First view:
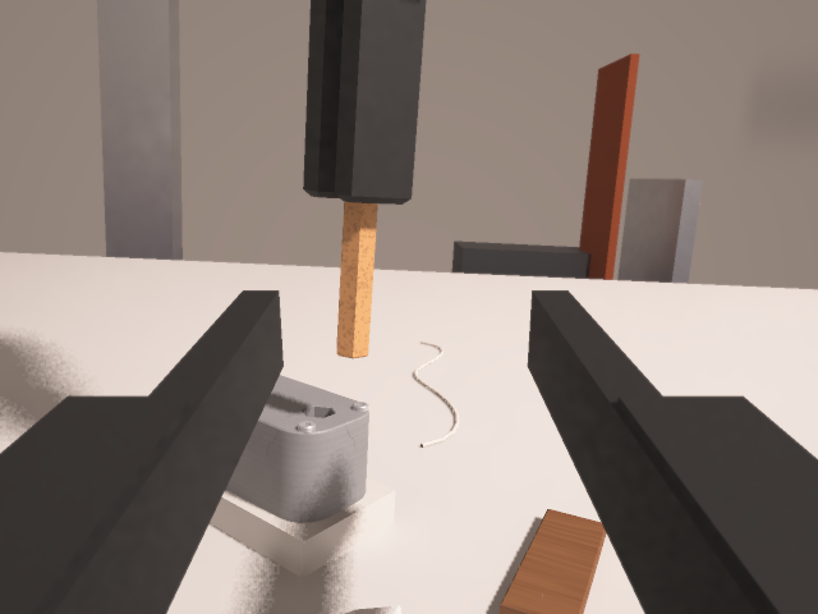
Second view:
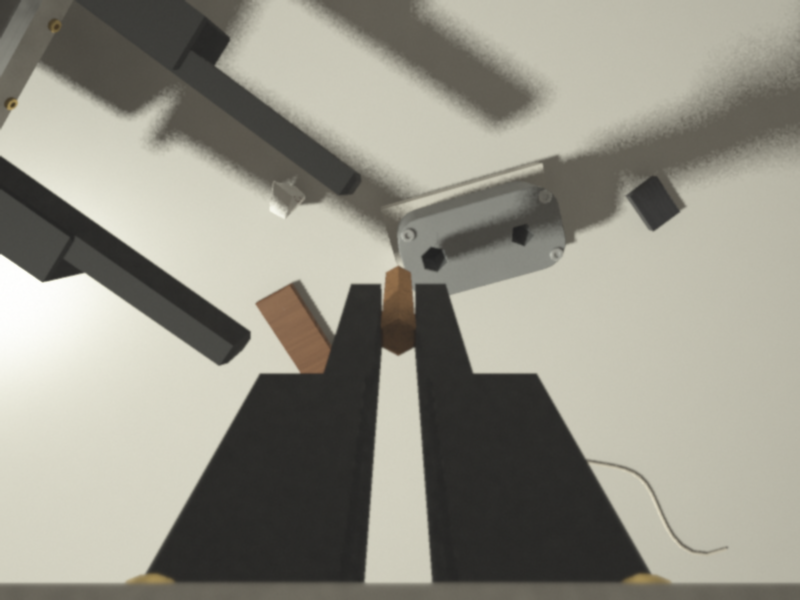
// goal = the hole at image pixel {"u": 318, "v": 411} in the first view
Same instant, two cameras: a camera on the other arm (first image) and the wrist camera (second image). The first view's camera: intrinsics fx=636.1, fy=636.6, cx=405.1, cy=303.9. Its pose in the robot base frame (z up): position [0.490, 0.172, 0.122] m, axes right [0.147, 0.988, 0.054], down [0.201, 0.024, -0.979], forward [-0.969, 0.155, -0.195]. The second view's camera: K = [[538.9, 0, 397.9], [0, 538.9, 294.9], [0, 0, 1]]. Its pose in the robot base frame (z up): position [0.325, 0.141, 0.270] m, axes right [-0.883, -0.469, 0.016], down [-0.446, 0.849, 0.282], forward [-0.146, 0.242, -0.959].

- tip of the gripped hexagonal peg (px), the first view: [352, 354]
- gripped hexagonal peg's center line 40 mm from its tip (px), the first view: [359, 226]
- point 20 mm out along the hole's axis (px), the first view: [320, 354]
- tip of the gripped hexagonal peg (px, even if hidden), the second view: [398, 278]
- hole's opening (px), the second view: [434, 259]
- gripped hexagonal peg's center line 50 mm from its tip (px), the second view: [398, 322]
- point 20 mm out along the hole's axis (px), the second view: [438, 270]
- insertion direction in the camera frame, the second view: [-0.02, -0.28, 0.96]
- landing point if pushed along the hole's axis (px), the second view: [397, 264]
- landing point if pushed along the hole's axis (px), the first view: [349, 426]
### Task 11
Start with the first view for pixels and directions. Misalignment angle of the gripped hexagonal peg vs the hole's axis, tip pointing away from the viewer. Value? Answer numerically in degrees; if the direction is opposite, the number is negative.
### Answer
0
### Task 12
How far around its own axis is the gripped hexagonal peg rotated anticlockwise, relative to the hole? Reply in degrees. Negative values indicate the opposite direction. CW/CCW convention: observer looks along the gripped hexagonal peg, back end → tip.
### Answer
-16
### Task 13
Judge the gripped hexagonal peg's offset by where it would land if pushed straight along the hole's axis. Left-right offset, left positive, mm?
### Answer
-10.2 mm
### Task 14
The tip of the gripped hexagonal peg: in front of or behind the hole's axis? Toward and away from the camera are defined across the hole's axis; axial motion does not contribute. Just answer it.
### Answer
in front
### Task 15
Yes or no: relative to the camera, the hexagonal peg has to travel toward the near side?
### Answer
No
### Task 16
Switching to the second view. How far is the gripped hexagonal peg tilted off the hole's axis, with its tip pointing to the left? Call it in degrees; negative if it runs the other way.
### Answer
-1
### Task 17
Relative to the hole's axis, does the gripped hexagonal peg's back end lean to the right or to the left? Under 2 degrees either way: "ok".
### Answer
ok
